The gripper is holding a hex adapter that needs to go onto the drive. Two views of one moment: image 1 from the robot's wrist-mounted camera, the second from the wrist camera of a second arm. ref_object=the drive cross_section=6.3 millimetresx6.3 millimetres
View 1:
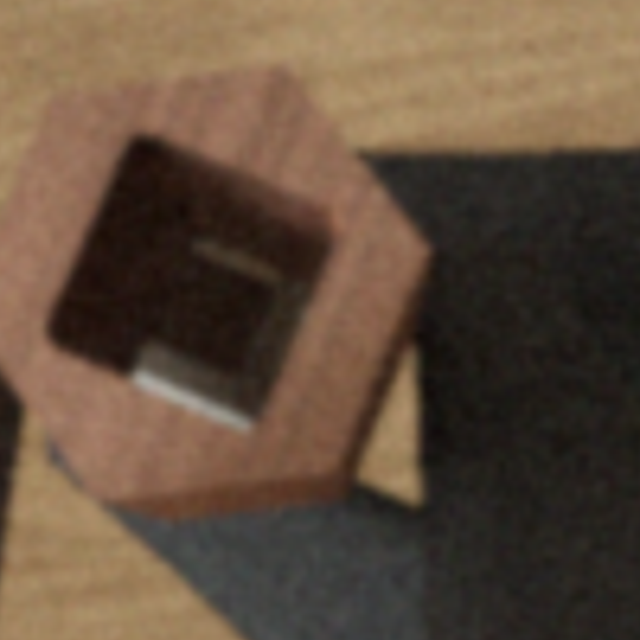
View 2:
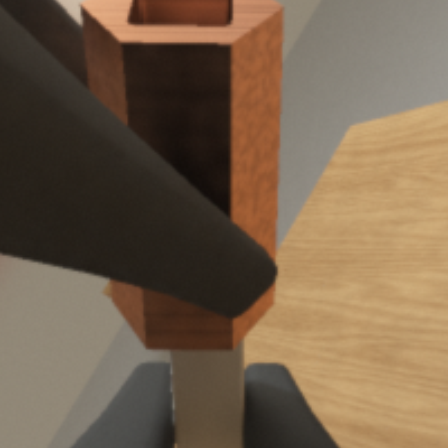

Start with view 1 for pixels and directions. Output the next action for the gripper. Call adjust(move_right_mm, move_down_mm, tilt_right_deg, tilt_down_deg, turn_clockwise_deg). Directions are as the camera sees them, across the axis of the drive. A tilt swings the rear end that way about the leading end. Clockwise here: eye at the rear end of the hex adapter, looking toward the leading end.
adjust(-1.1, -1.6, 0, 0, 0)
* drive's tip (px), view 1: (211, 312)
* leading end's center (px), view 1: (240, 353)
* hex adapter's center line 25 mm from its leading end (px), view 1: (194, 281)
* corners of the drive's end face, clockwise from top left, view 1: (176, 223), (301, 276), (247, 403), (121, 349)
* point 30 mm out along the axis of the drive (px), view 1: (142, 206)
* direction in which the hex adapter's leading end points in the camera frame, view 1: [0.02, 0.23, 0.97]
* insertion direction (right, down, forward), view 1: [0.02, 0.23, 0.97]
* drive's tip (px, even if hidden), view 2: (206, 296)
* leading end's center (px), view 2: (193, 305)
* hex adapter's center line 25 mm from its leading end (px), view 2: (182, 17)
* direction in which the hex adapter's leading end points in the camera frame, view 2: [-0.02, 0.78, 0.63]
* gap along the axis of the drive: 0.3 mm
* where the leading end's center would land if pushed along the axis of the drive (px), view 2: (193, 308)
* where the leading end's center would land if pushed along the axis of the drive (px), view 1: (240, 354)
